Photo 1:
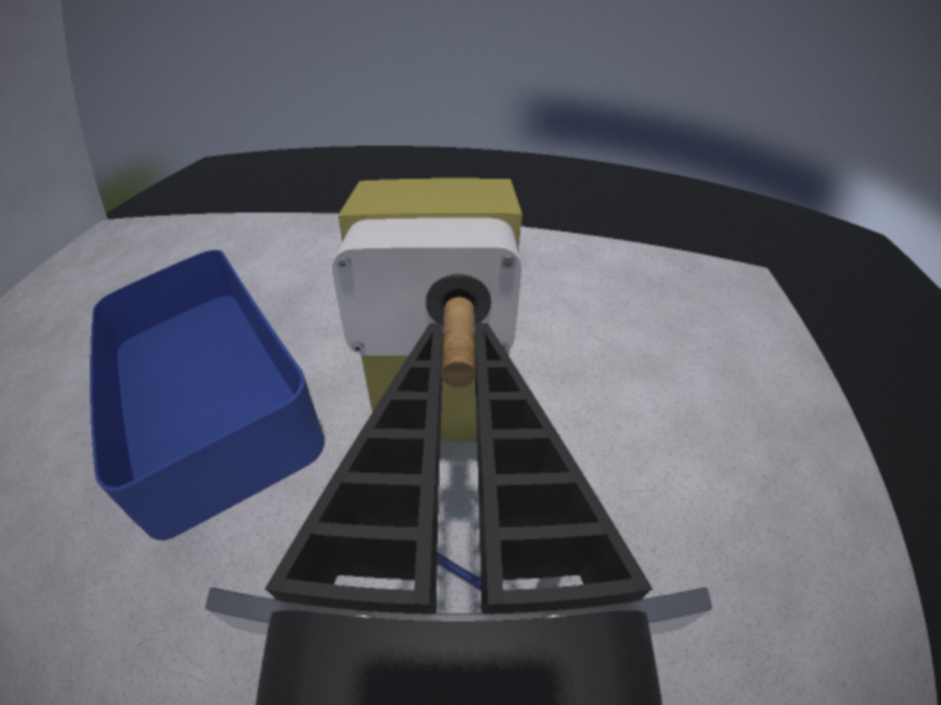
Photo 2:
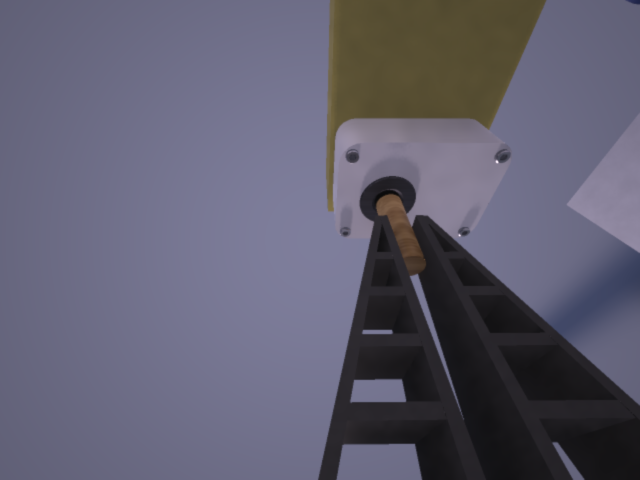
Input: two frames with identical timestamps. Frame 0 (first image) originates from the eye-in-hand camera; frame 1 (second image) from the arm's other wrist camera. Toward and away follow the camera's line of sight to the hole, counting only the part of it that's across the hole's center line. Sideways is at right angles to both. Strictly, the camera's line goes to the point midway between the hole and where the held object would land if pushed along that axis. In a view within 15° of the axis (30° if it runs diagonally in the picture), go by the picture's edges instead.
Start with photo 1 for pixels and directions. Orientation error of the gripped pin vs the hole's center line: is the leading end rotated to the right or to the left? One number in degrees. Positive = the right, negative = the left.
0.3

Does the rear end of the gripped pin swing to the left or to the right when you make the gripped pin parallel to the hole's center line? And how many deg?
Right, 0.3°
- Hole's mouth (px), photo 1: (458, 304)
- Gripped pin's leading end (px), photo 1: (459, 309)
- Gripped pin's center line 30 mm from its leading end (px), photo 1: (458, 359)
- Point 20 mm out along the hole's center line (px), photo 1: (458, 335)
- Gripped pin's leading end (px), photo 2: (388, 204)
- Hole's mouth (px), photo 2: (387, 202)
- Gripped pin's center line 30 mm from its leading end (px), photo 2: (404, 251)
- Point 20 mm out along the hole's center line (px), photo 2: (397, 230)
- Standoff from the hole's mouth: 3.0 mm
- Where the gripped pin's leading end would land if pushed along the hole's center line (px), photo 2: (387, 201)
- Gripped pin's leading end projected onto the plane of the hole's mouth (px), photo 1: (459, 305)
